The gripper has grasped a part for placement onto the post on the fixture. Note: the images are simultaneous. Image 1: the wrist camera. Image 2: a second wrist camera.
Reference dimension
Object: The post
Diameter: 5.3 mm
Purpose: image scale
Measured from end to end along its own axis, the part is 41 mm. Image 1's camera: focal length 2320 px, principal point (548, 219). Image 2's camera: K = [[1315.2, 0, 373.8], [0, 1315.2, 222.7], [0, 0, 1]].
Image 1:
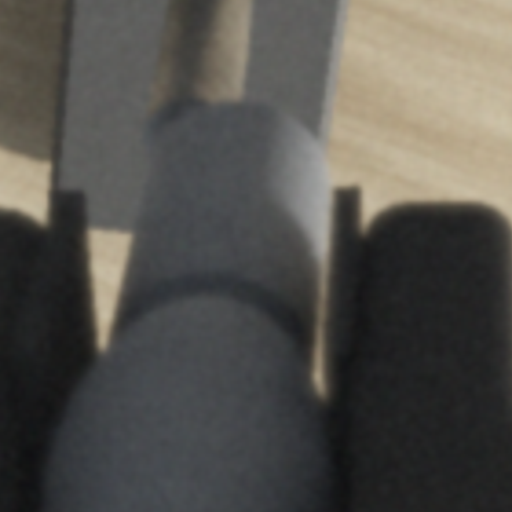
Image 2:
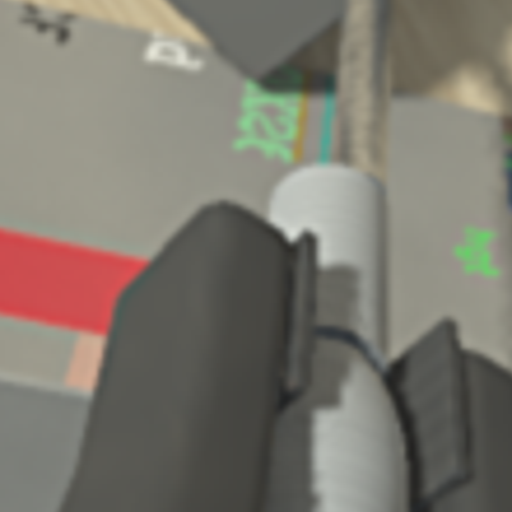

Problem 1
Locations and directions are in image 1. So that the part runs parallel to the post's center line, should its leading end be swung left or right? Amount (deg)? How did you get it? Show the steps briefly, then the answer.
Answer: Leading end at (239, 180)
30 mm back along its center line: (190, 490)
If it were straight, that would be at (207, 488)
The difference has a component of 16.6 px left
At about 22.88 px/mm, that's 16.6 / 22.88 = 0.7 mm
Its back end leans asin(0.7 / 30) = 1° that way, so its leading end points right
Answer: left, 1°
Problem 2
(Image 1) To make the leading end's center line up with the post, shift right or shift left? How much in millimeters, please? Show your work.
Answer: Leading end at (239, 180), post at (190, 139)
Gap along the axis ≈ 4.7 mm
Pushed straight on, it lands at (243, 142)
Its miss has a component of 52.8 px right
Scale that way ≈ 17.66 px/mm
Offset = 52.8 / 17.66 = 3.0 mm
Answer: left, 3.0 mm
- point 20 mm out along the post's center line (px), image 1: (164, 316)
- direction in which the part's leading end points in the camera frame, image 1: [-0.05, -0.47, 0.88]
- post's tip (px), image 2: (356, 196)
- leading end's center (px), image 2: (329, 209)
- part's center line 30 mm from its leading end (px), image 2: (314, 489)
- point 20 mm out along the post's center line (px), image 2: (346, 354)
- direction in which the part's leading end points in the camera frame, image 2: [0.01, -0.64, 0.77]
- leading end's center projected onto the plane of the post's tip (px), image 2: (332, 176)
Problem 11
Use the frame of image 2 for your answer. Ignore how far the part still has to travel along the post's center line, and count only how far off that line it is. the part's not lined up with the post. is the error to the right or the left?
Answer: to the left
